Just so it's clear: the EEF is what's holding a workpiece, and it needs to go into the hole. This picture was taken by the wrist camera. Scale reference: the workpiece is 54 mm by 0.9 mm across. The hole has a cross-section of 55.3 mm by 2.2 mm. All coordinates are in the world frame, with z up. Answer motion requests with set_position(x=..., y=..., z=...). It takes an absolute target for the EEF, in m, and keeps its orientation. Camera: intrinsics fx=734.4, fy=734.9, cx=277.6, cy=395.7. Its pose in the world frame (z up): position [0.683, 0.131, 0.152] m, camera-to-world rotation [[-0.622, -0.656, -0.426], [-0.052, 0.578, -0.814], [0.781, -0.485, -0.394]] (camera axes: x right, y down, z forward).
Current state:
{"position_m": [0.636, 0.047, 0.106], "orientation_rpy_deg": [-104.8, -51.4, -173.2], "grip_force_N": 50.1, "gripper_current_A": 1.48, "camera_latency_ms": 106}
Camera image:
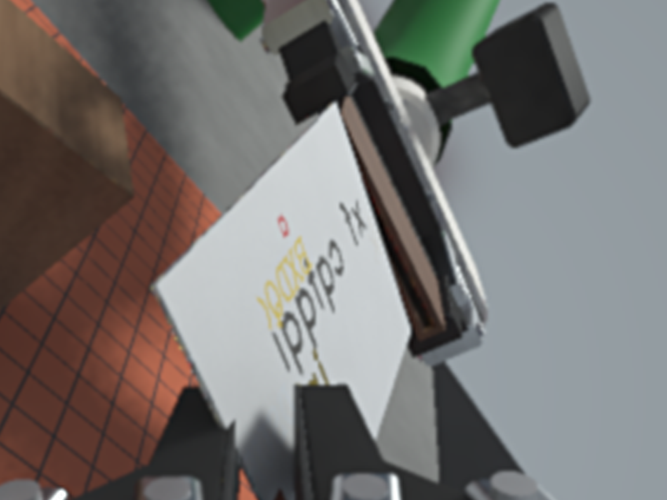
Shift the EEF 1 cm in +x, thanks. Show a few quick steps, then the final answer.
Now at [0.636, 0.047, 0.106]
Move by [0.010, 0.000, 0.000]
x: 0.636 + 0.010 = 0.646
y: 0.047 + 0.000 = 0.047
z: 0.106 + 0.000 = 0.106
Answer: set_position(x=0.646, y=0.047, z=0.106)
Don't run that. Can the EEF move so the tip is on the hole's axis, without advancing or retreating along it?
set_position(x=0.628, y=0.048, z=0.103)
